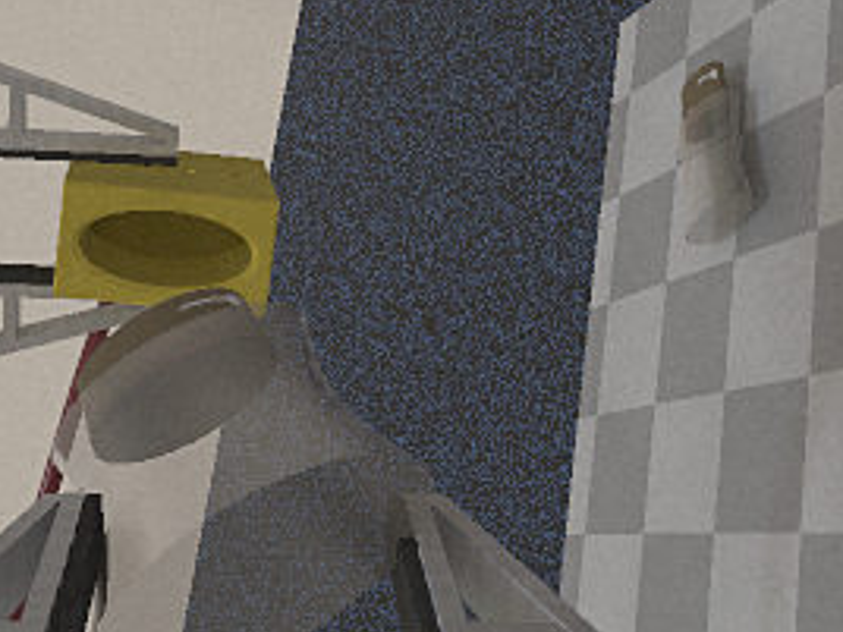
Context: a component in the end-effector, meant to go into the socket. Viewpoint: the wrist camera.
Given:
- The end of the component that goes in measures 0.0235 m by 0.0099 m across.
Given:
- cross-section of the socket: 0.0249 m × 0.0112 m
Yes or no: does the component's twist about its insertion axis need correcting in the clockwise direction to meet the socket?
Yes
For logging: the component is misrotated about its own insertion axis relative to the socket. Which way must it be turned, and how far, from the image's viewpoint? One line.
clockwise 35 degrees
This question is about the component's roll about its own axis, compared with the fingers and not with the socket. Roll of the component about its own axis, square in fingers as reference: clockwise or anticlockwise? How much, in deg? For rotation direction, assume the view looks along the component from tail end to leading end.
Anticlockwise, 28 degrees
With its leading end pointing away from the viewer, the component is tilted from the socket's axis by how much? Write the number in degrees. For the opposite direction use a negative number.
-1
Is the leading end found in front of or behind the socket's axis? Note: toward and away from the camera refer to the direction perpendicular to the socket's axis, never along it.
Behind
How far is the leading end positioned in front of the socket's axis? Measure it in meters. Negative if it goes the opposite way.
-0.006
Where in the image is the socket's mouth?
(166,250)
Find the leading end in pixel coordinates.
(160,342)
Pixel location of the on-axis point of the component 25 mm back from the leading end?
(194,418)
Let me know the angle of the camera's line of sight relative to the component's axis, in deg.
21 degrees
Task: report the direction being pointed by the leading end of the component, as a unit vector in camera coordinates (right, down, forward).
[-0.21, -0.20, 0.96]
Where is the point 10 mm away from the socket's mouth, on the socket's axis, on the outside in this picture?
(165,269)
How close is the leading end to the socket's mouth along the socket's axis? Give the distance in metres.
Hard to tell when looking along the axis: roughly 0.006 to 0.026 m. A look from the side would settle it.
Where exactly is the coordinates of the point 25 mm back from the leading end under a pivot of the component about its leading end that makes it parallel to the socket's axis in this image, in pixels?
(159,416)
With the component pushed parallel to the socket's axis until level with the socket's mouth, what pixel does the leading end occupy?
(161,289)
